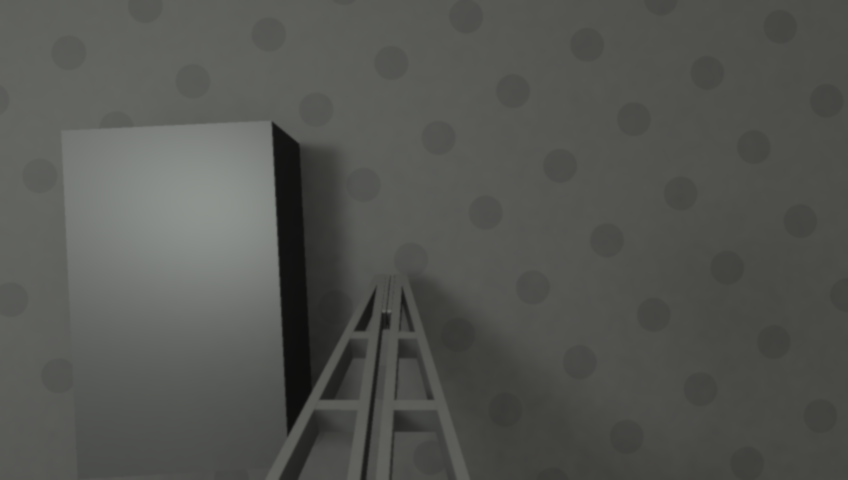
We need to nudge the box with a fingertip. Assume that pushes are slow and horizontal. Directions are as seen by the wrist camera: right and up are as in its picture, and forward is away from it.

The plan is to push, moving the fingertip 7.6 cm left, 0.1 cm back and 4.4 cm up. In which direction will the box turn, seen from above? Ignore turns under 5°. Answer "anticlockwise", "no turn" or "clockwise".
anticlockwise

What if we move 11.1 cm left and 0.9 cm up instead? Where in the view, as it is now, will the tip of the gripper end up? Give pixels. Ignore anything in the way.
[84, 257]

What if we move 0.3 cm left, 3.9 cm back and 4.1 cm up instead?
[368, 142]

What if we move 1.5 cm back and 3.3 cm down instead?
[386, 390]
